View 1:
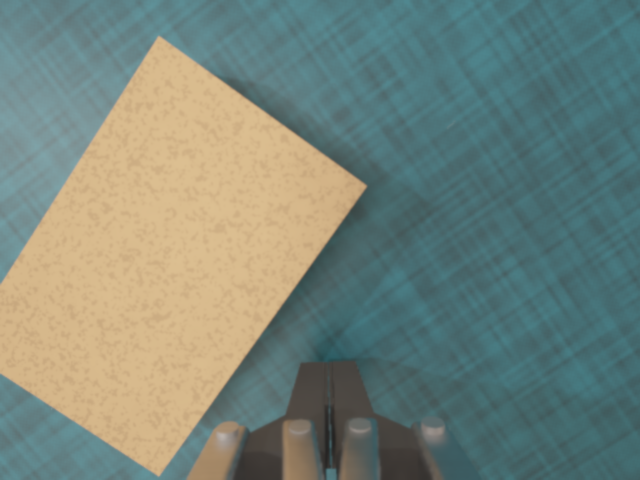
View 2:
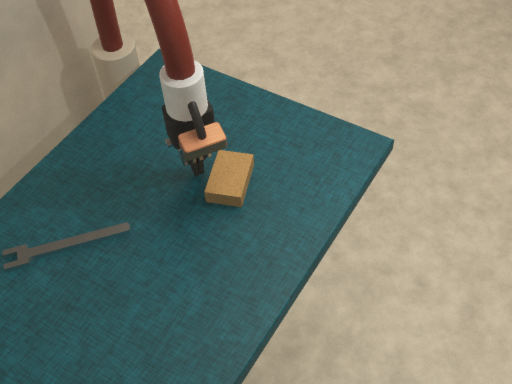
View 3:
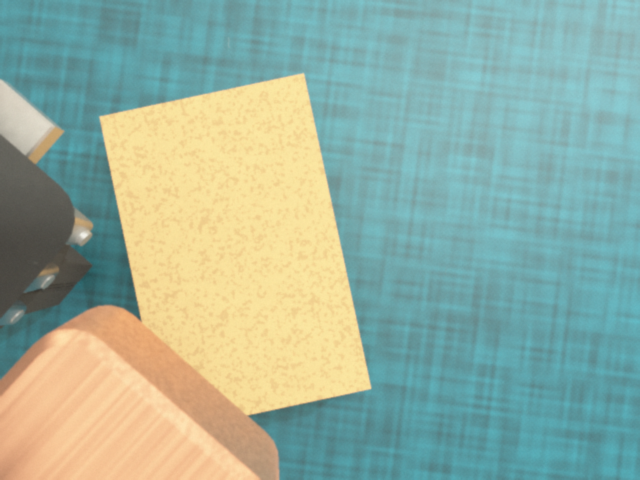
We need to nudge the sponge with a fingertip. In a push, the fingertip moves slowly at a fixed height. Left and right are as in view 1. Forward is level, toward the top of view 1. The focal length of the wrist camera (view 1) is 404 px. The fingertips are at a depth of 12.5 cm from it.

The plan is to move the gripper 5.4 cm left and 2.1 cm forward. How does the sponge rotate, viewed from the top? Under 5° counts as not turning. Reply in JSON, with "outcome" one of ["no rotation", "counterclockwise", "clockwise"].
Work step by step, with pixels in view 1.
The push goes from (328, 388) to (152, 321).
In view 1, it goes mostly left.
The center of mass is at (177, 260). Projected to the push's height, it's at (182, 258).
The push's line passes below the center of mass.
Pushing left, below the center of mass, turns it clockwise.
Answer: {"outcome": "clockwise"}
